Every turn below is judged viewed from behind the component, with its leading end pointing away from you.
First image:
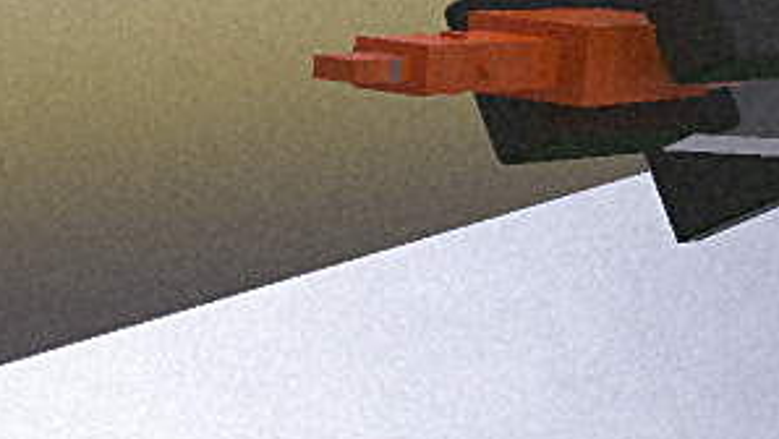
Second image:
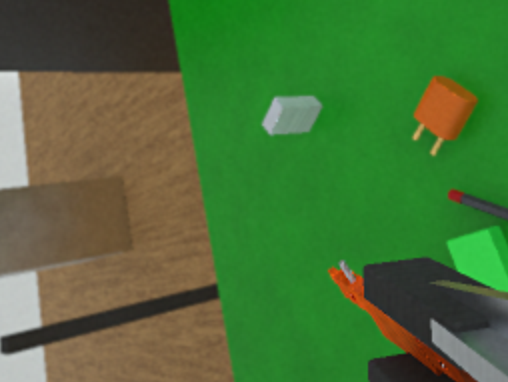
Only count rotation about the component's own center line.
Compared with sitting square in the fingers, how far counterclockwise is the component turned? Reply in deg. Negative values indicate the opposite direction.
29
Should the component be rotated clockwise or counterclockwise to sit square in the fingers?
Clockwise
